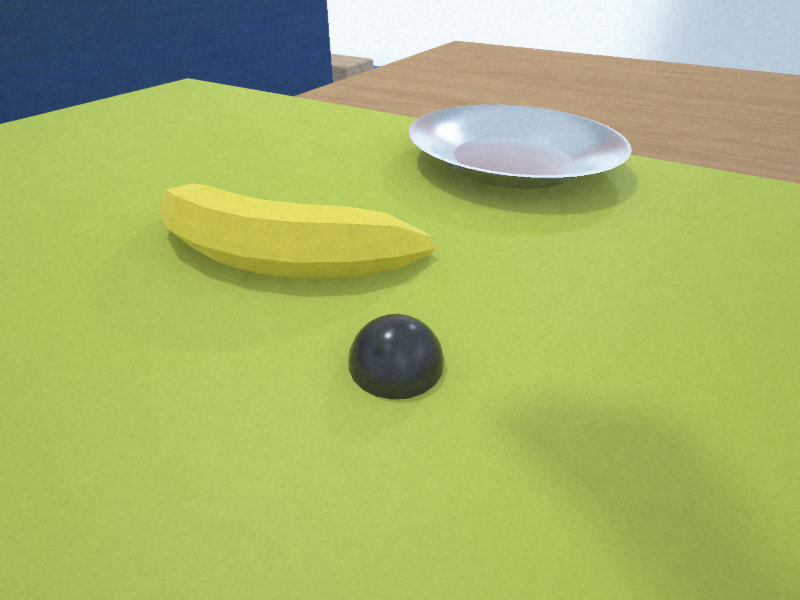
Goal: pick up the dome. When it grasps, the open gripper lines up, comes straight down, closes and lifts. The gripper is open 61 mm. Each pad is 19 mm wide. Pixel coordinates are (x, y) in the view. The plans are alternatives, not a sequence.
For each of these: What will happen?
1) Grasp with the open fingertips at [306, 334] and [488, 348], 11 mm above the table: It slips out of the fingers as they lift.
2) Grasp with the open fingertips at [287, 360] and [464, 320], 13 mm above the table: It slips out of the fingers as they lift.
